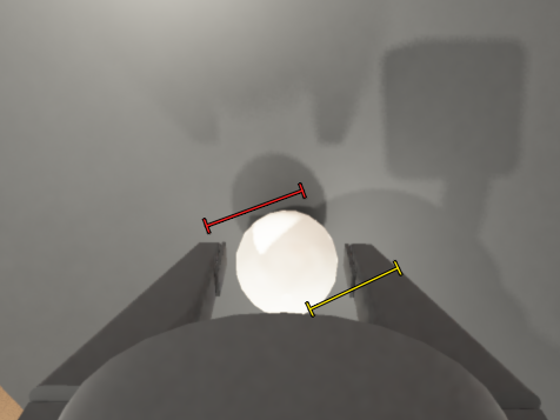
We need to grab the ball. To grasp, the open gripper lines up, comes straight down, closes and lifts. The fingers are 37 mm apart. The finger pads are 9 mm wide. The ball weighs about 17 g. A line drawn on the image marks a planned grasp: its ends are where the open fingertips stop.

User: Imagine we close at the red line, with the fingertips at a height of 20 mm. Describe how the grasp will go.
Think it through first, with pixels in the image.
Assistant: Open fingertips: [206, 225] and [302, 190]
Way in: clear.
Between the pads: nothing. They close 3 mm to the side of it.
Answer: The fingers miss it, and close on air.
